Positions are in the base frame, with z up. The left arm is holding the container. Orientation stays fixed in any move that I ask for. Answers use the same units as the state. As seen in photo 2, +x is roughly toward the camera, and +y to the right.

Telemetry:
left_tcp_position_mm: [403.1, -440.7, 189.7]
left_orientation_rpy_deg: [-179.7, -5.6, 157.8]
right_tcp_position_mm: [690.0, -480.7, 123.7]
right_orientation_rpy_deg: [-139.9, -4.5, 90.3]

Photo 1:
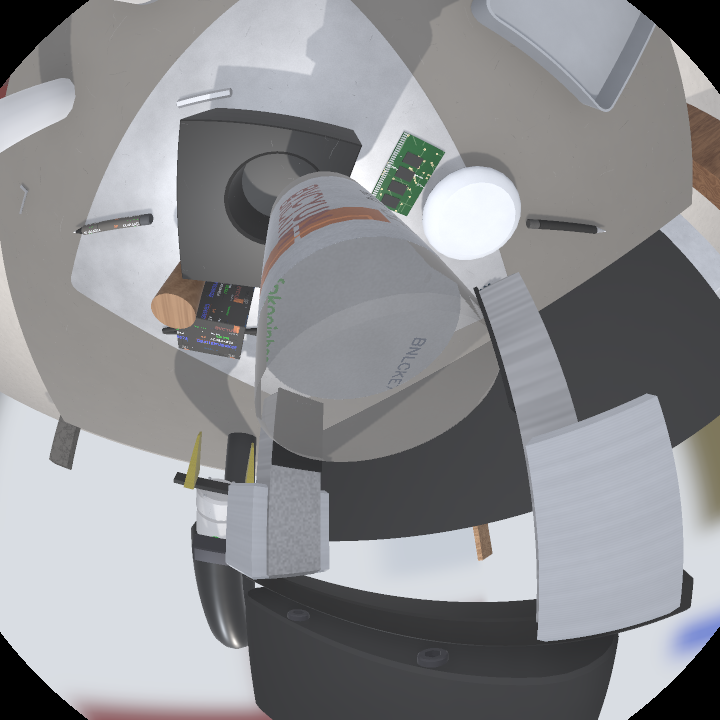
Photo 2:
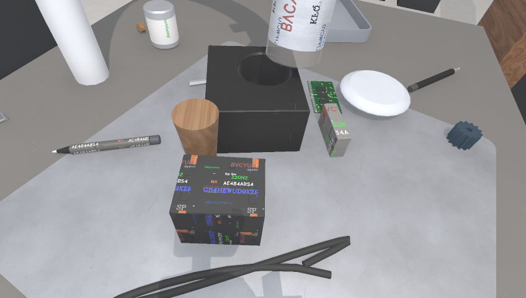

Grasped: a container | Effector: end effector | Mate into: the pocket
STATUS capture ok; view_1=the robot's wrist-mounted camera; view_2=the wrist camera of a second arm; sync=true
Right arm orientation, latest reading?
[-139.9, -4.5, 90.3]
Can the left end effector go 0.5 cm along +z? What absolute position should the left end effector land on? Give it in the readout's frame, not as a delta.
[403.1, -440.7, 194.7]
